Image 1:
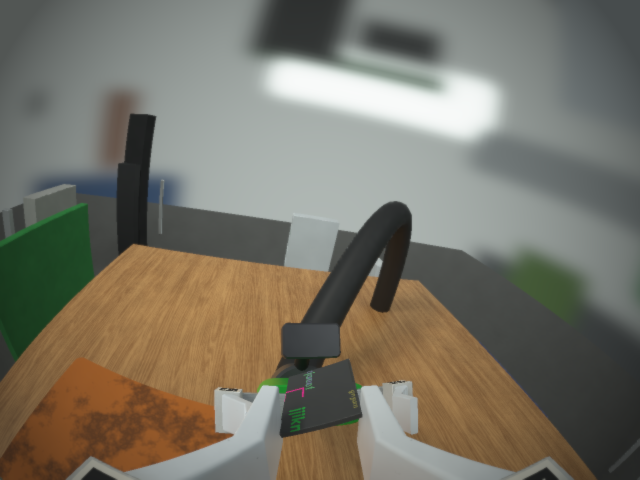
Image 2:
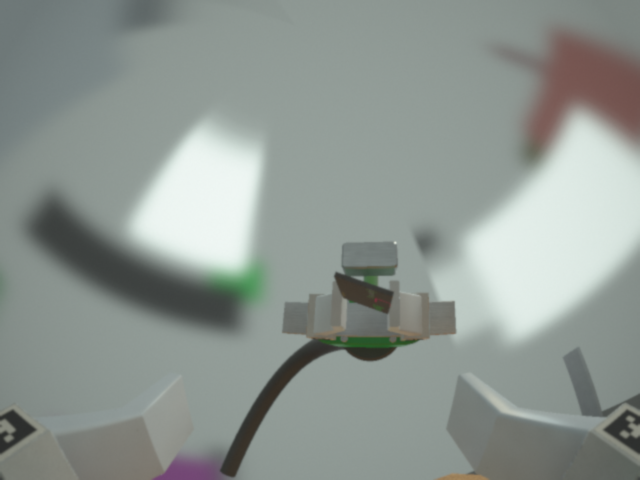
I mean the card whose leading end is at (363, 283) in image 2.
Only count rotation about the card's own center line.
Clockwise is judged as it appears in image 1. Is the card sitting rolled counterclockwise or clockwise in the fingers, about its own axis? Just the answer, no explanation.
Counterclockwise

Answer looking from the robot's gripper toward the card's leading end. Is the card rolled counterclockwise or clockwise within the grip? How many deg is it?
Counterclockwise, 20°

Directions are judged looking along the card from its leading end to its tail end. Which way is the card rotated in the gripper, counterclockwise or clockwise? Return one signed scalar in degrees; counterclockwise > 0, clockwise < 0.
-20

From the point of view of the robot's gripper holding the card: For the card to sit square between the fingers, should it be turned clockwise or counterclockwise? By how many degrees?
Clockwise, 20°
